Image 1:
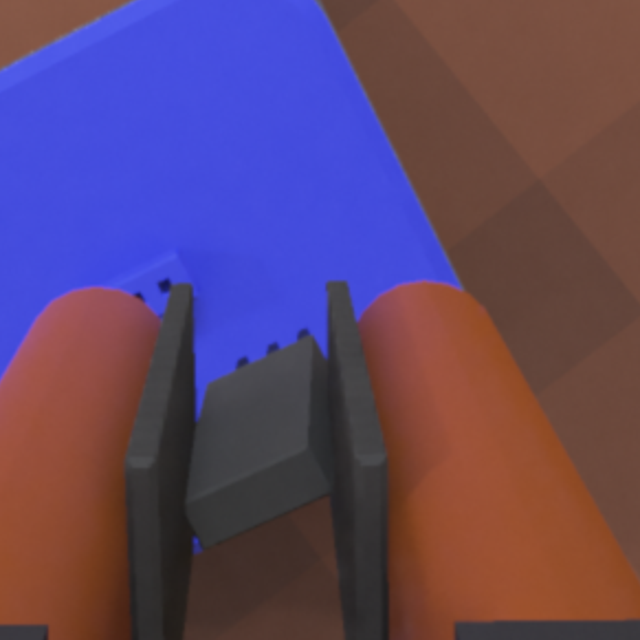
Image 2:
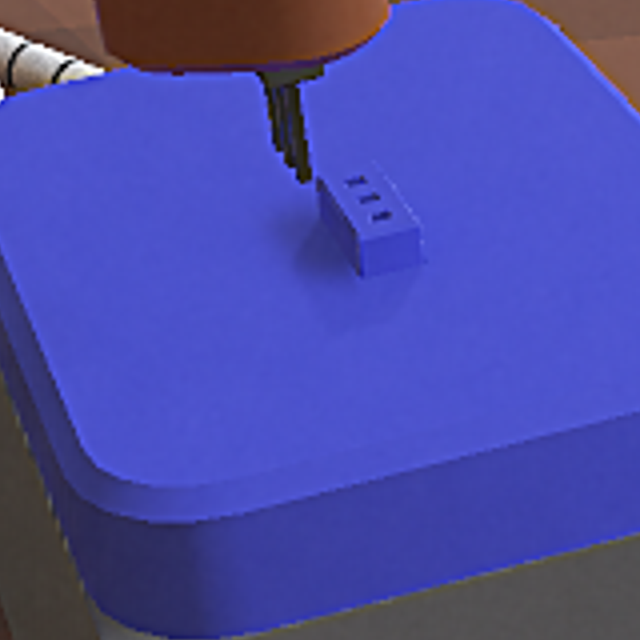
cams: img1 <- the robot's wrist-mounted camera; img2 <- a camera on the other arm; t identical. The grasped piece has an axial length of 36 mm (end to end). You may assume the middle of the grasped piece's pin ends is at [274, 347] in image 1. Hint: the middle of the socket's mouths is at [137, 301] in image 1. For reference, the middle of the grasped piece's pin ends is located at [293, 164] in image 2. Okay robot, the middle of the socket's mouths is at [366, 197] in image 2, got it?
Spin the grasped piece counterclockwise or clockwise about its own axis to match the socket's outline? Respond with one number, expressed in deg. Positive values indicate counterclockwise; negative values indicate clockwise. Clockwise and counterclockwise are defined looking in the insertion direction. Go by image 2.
0
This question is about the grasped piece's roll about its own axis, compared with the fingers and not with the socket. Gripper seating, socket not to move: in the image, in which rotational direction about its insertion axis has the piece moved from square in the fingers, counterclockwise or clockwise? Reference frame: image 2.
Counterclockwise
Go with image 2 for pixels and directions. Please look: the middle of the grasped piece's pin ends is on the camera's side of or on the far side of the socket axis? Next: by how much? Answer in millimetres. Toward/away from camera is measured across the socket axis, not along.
camera's side, 14.2 mm
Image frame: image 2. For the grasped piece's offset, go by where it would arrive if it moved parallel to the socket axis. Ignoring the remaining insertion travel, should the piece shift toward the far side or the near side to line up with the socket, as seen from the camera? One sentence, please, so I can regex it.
It should shift toward the far side.
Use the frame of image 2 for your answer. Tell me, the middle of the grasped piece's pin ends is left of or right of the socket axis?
left
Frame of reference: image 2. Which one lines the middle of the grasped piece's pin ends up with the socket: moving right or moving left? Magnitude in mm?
right, 5.5 mm
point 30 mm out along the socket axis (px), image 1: [107, 389]
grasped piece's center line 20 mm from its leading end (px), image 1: [264, 421]
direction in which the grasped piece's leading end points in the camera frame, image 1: [0.08, -0.19, 0.98]
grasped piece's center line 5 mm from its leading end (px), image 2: [283, 105]
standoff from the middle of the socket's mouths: 11.2 mm
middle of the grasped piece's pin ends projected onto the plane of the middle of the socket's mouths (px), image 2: [310, 288]
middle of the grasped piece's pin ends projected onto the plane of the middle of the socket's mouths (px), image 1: [273, 317]
